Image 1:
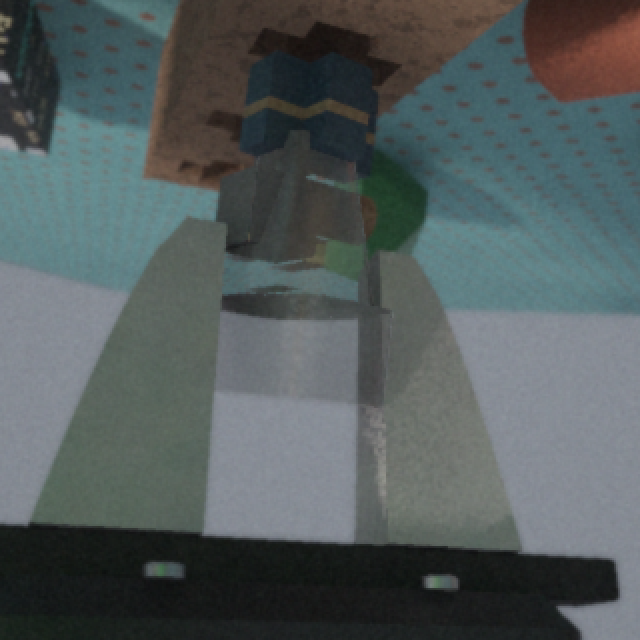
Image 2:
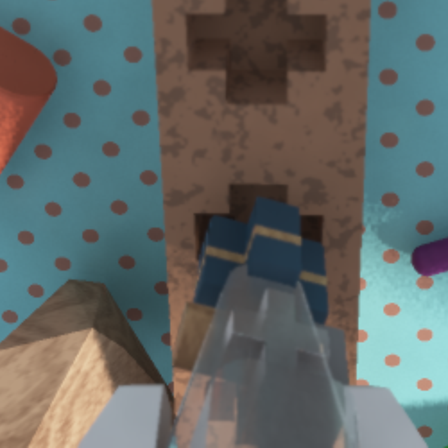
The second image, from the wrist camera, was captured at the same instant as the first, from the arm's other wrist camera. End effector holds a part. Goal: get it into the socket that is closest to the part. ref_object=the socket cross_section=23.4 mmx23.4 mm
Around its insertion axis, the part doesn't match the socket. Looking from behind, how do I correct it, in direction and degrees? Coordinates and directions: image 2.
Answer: Counter-clockwise by 16.4°
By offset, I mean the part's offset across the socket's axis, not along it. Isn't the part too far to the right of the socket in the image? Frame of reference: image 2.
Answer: Yes
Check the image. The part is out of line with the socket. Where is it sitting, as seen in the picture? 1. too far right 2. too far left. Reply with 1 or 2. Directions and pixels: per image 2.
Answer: 1
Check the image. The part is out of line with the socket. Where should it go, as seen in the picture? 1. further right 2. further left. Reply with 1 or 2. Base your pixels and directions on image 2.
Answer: 2
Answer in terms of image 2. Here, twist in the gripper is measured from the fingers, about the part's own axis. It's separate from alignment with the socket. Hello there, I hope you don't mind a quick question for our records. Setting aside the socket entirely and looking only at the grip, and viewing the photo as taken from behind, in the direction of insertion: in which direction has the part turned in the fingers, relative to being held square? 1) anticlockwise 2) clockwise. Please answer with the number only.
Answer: 2
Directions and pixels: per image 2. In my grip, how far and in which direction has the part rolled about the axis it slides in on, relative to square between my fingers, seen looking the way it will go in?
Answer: 18.2° clockwise
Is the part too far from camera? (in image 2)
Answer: No
